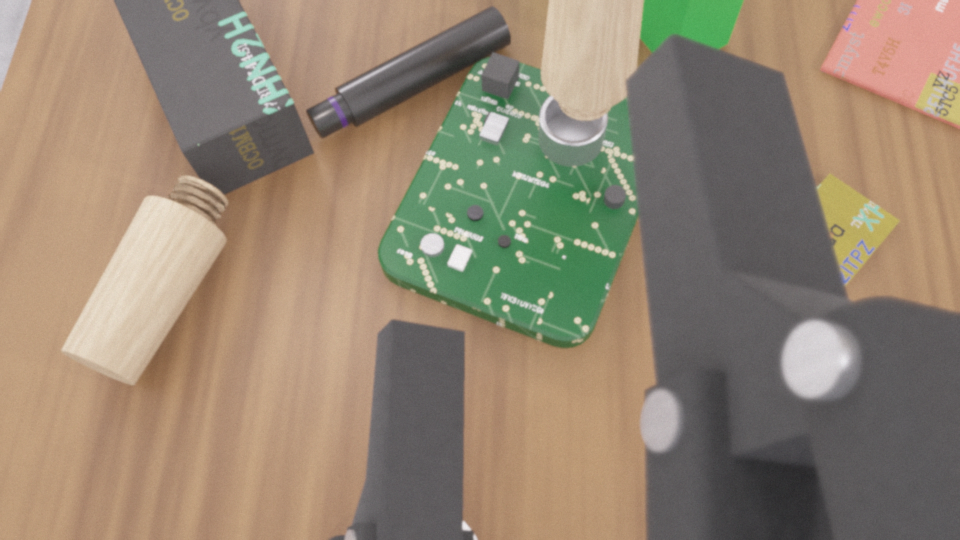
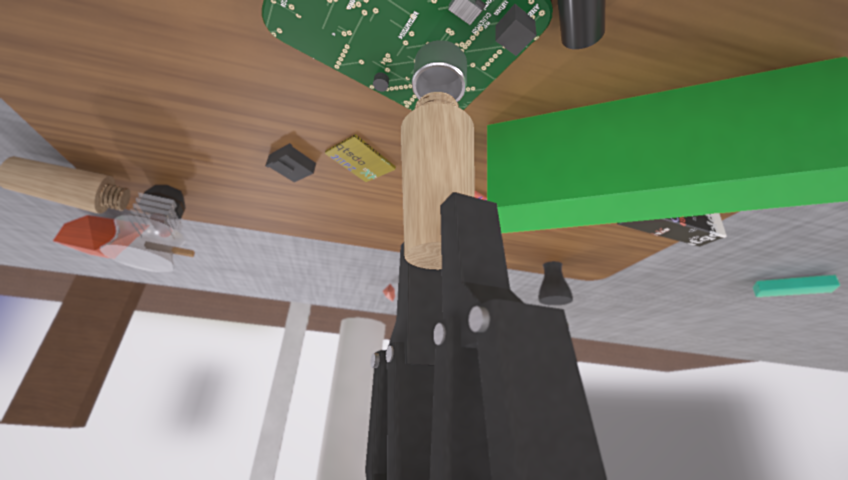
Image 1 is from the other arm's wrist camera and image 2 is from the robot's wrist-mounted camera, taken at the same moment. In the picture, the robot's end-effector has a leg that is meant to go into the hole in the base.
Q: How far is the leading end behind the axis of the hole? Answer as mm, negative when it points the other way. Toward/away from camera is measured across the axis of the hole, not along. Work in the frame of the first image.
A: 0.6
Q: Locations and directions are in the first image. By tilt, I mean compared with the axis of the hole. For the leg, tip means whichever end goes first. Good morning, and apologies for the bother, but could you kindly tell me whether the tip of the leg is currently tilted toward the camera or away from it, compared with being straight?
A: Toward
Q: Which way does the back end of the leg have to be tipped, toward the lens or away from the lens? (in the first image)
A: Toward the lens
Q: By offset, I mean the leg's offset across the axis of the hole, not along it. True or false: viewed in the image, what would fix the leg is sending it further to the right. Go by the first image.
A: False
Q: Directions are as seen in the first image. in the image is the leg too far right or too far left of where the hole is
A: too far right
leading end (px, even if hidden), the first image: (585, 100)
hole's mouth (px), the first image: (573, 115)
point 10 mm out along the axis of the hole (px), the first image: (576, 95)
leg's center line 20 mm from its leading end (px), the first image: (590, 49)
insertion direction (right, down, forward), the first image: [0.04, 0.41, 0.91]
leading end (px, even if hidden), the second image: (436, 107)
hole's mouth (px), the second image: (438, 87)
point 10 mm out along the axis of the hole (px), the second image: (437, 107)
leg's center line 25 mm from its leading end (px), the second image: (437, 164)
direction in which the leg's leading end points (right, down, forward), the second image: [0.00, -0.90, 0.43]
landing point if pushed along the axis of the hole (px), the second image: (437, 93)
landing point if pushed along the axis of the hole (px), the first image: (583, 115)
